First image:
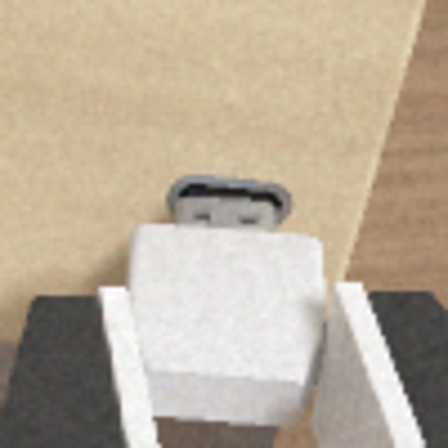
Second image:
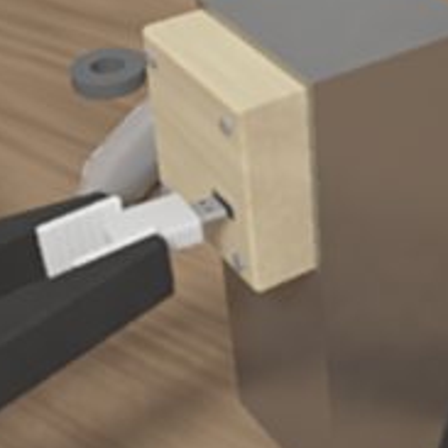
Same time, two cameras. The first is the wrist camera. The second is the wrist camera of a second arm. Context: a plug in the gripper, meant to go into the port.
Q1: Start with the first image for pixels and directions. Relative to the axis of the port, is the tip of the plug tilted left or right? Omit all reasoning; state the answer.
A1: Right
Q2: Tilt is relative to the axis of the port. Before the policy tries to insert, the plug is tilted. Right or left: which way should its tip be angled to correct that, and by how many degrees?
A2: Left, 6 degrees
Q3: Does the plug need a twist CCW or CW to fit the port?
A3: It needs a 6° twist CW.
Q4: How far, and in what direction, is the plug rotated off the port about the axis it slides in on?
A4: 6 degrees counterclockwise
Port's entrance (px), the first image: (229, 202)
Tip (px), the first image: (224, 210)
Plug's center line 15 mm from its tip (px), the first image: (222, 314)
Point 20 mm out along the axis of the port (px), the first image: (255, 343)
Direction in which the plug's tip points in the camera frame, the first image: [0.15, -0.61, 0.78]
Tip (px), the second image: (220, 206)
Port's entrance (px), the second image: (223, 204)
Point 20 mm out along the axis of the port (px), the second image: (141, 236)
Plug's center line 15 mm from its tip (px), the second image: (156, 228)
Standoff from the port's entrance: 0.6 mm
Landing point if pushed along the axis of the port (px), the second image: (222, 205)
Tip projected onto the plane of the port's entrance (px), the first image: (223, 206)
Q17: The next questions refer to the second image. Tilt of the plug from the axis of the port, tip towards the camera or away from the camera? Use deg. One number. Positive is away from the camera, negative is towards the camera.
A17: -5
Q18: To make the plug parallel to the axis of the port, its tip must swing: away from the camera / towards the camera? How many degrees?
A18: 5° away
